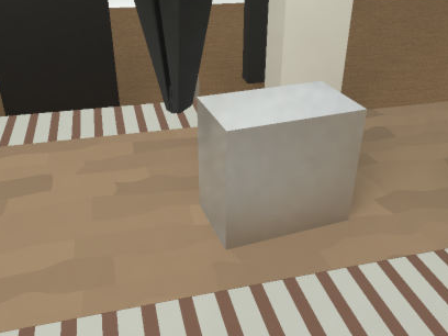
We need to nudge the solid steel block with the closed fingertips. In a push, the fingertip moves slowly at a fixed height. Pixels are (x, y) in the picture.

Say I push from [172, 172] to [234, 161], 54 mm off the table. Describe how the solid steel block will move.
It slides along with almost no turn.
